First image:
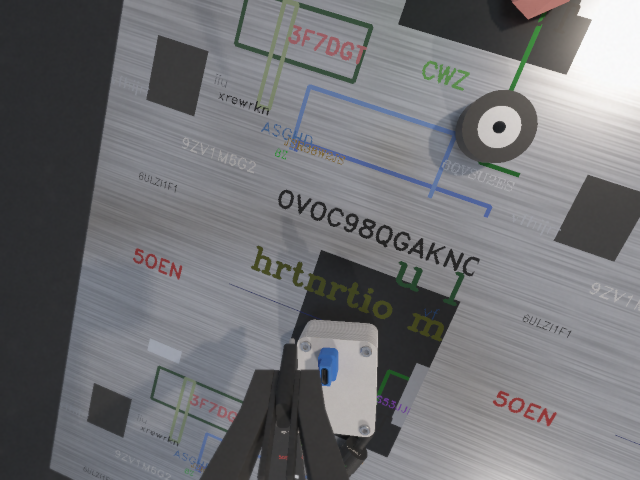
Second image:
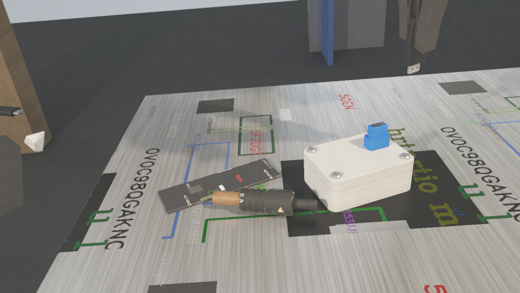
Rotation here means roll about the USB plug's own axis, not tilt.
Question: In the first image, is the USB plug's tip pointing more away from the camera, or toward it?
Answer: Away

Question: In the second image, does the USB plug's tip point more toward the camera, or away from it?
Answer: Away
